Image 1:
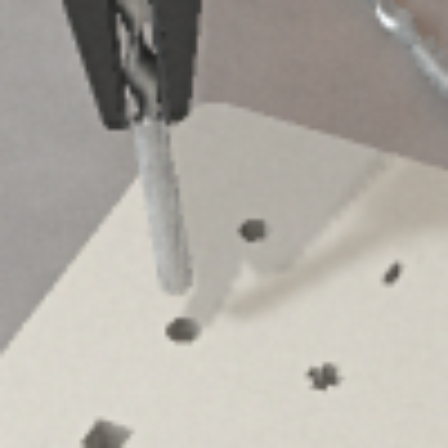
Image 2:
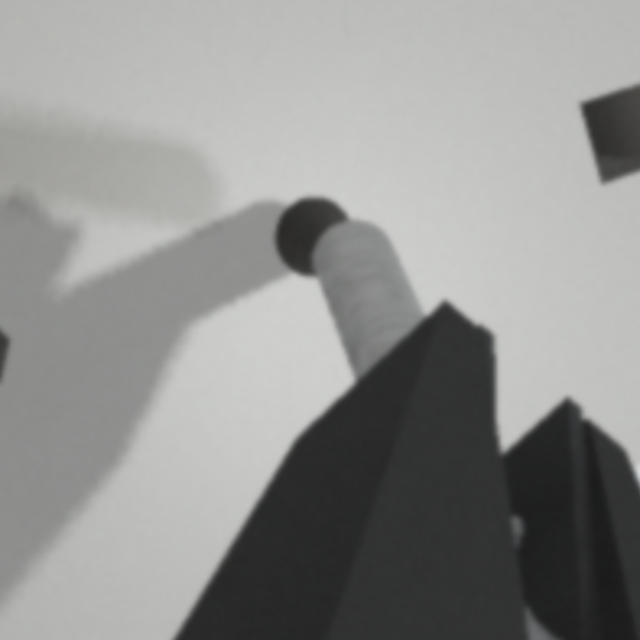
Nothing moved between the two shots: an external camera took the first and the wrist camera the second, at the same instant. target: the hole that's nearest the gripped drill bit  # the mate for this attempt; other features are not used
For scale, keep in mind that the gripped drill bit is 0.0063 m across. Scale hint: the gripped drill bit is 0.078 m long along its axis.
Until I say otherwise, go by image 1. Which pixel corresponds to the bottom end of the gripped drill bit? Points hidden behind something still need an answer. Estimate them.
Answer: [177, 288]
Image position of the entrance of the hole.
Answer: [183, 330]
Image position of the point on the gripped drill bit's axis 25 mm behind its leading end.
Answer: [156, 164]
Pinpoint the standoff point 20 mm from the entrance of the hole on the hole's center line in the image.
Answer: [177, 251]
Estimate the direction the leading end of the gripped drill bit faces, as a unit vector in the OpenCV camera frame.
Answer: [0.13, 0.94, 0.30]
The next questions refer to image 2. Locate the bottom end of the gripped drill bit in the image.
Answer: [352, 255]
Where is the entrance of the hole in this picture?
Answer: [314, 236]
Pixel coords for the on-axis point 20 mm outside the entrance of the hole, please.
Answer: [396, 250]
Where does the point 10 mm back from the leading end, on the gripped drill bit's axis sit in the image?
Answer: [372, 303]
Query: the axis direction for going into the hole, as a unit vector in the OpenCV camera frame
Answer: [-0.36, -0.04, 0.93]
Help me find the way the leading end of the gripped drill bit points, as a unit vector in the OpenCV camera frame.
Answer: [-0.19, -0.33, 0.92]
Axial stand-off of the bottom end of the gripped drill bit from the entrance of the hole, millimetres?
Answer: 10.1 mm
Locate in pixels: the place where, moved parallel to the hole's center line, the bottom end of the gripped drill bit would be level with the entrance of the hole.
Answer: [313, 248]
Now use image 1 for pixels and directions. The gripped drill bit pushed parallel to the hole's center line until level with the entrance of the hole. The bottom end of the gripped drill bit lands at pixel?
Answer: [180, 327]
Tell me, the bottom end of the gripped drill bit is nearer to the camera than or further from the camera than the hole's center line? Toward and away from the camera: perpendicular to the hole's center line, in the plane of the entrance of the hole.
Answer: Further
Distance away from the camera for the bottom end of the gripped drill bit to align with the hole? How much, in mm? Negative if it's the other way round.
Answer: -0.8
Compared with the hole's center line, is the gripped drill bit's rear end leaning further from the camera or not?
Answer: Yes
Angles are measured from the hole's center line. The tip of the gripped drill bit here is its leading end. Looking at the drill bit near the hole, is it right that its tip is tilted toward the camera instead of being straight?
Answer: Yes
